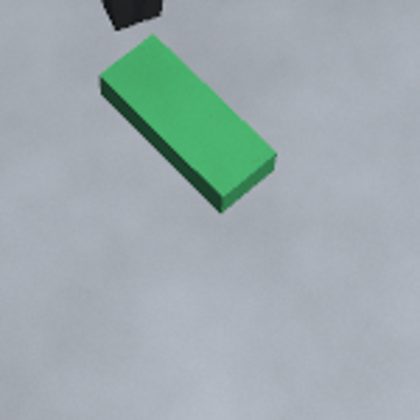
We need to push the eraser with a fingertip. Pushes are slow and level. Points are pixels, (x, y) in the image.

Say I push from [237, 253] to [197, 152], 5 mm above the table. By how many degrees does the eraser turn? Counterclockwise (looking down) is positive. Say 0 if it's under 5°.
0
